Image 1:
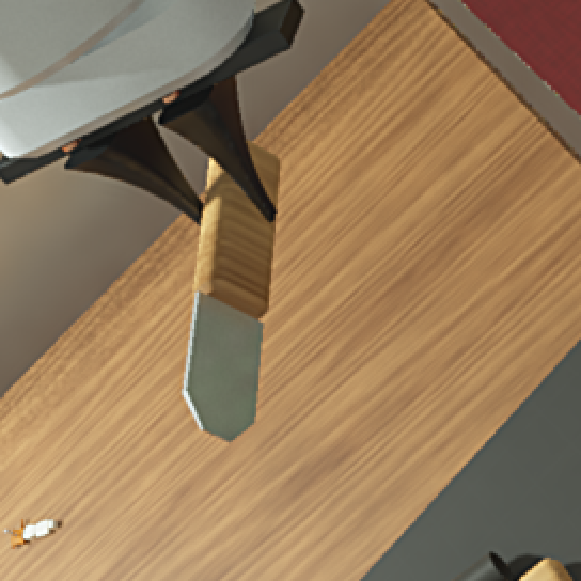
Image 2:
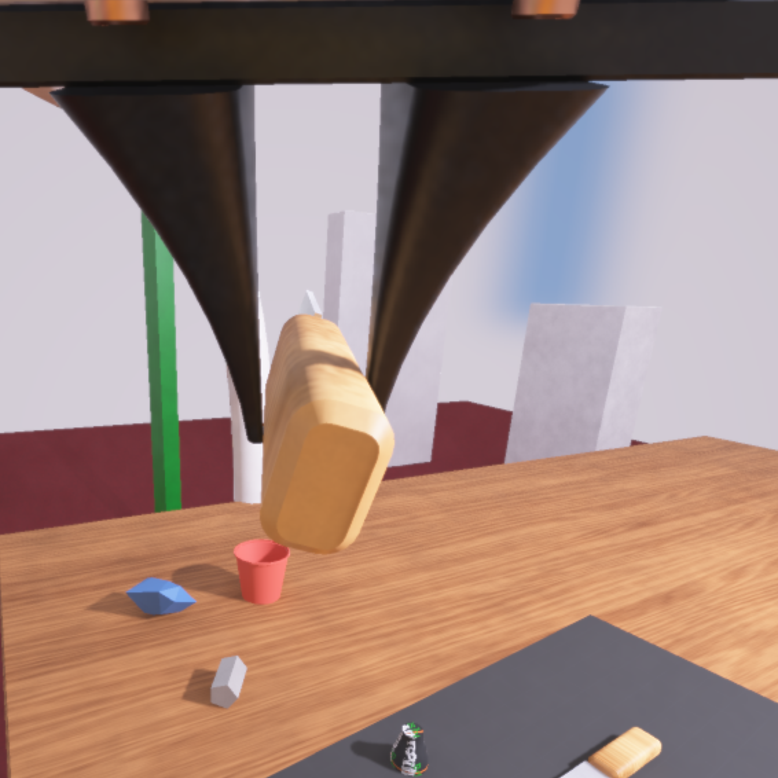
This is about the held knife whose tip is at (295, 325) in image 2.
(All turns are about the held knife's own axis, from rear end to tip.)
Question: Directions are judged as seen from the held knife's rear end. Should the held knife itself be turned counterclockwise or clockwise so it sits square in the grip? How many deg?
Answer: counterclockwise, 17°

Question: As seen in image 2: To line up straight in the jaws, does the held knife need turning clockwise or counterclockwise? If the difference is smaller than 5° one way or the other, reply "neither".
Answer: counterclockwise
